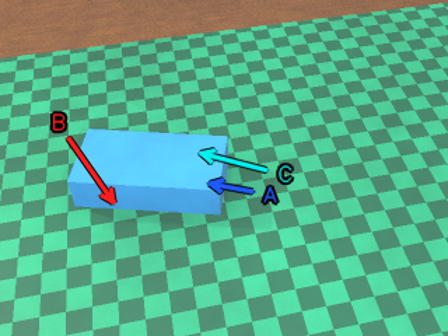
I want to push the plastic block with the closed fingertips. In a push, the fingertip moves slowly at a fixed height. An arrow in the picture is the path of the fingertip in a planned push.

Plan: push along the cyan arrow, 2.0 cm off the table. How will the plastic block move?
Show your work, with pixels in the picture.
The push goes from [265, 170] to [201, 153].
In the picture, it goes mostly left.
The center of mass is at [152, 170]. Projected to the push's height, it's at [151, 163].
The push's line passes above the center of mass.
Pushing left, above the center of mass, turns it counterclockwise.
Answer: It slides, and turns counterclockwise by about 10° (seen from above).
